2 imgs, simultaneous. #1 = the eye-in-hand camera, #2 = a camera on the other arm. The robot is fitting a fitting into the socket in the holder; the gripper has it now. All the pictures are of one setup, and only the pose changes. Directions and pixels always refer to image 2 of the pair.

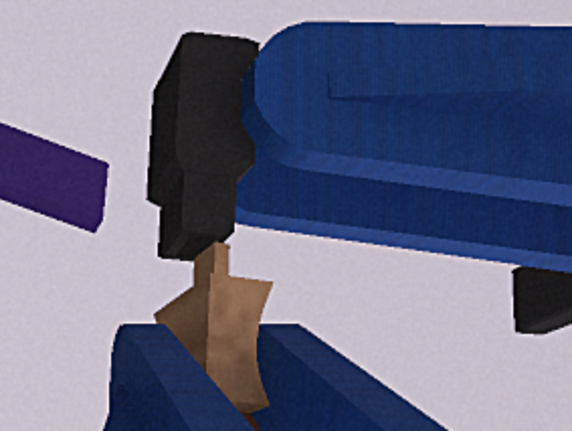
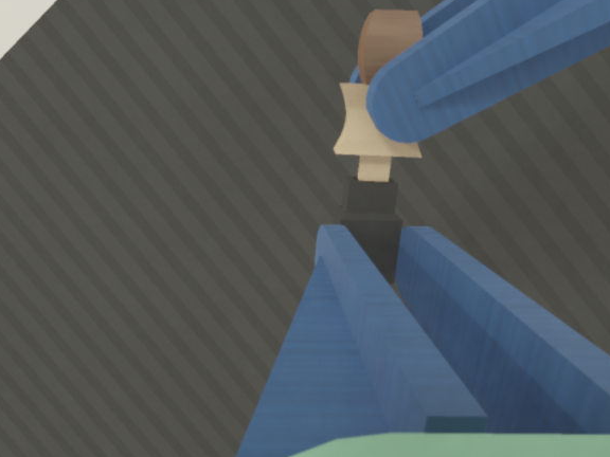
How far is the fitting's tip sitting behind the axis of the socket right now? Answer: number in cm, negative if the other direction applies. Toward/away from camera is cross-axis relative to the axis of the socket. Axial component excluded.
-0.2
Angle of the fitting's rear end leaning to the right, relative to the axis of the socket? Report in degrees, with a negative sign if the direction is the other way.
0.3
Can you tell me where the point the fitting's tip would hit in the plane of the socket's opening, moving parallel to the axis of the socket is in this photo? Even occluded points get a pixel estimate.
(372, 181)

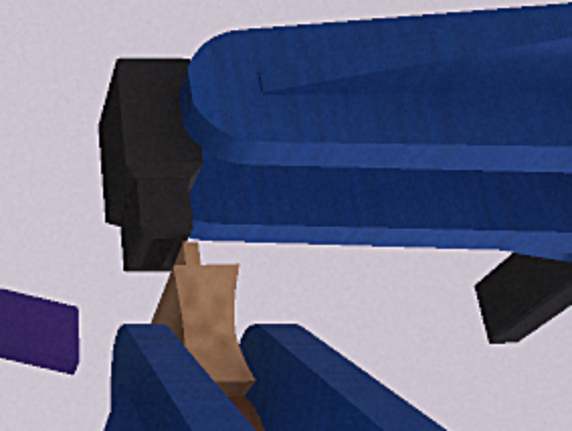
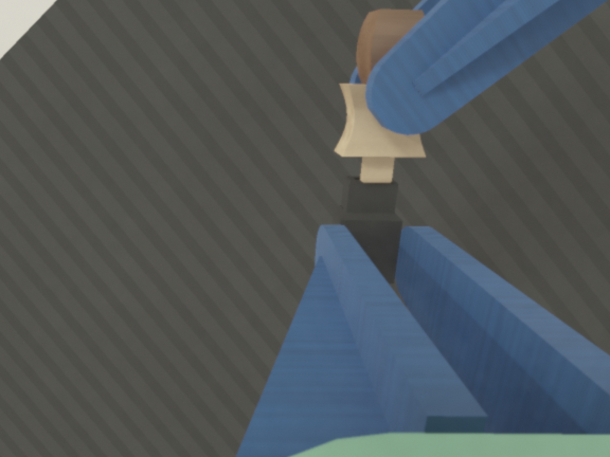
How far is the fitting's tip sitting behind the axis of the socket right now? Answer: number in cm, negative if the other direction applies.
-0.3
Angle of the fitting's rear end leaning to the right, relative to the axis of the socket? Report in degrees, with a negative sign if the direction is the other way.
-0.2
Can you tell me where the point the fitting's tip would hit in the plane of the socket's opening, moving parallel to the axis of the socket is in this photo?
(375, 182)

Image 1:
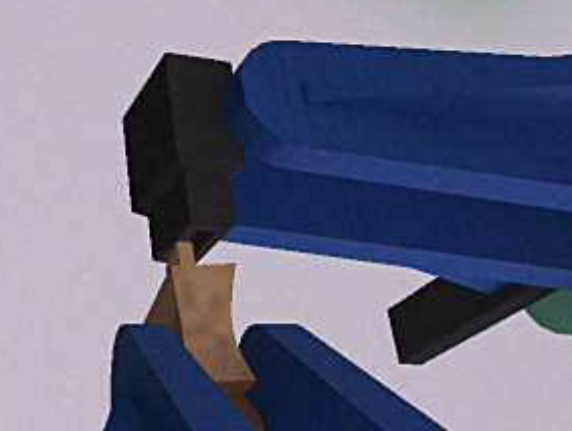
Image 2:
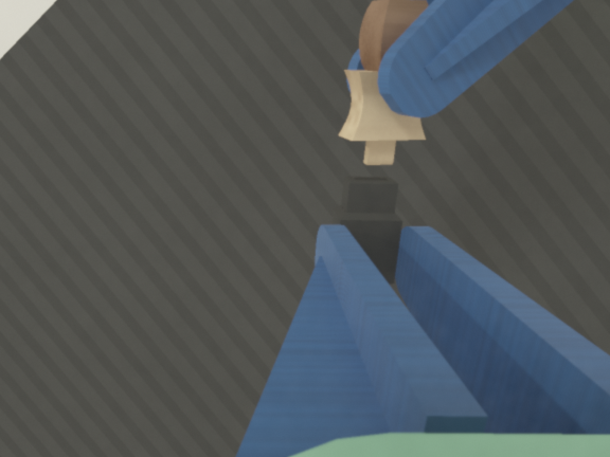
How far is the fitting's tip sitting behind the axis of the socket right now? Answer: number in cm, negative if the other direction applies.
0.4
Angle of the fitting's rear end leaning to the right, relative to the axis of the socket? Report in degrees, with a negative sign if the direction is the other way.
0.5
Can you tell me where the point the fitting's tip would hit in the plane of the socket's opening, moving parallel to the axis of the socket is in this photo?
(376, 176)

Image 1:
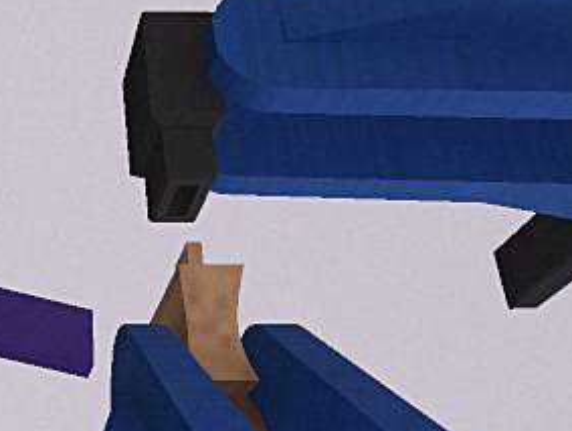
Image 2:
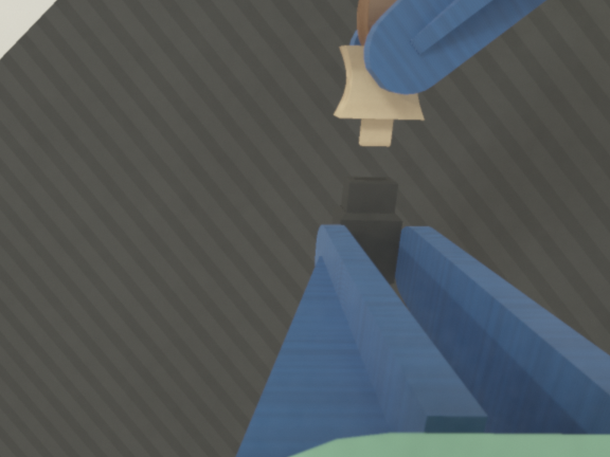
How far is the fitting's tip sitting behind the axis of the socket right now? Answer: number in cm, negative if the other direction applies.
0.0
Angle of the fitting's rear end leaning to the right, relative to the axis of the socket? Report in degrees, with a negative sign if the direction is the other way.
0.0
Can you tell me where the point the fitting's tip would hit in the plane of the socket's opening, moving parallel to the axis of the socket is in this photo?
(370, 178)

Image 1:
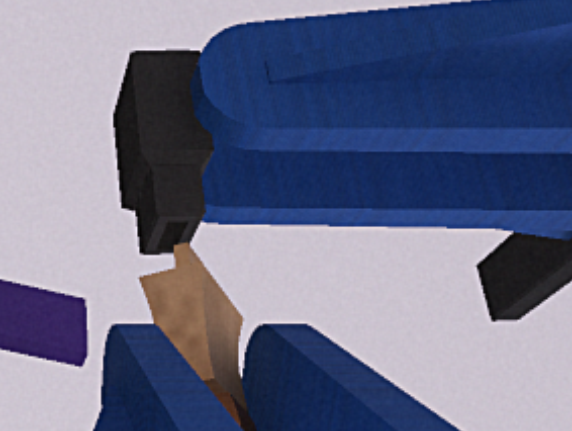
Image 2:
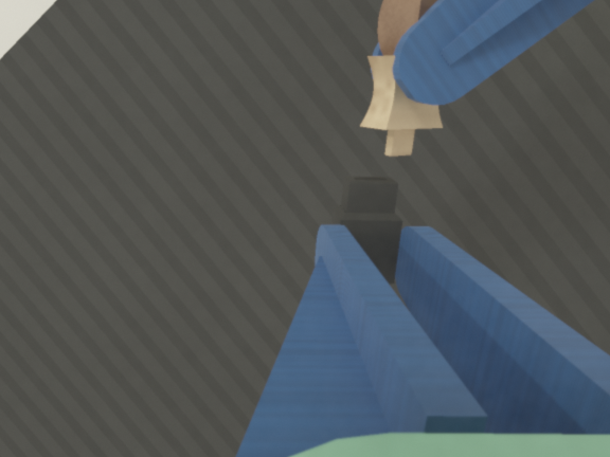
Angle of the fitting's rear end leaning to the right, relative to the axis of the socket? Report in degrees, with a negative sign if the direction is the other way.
0.3
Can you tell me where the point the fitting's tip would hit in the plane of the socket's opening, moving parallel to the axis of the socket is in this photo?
(394, 179)
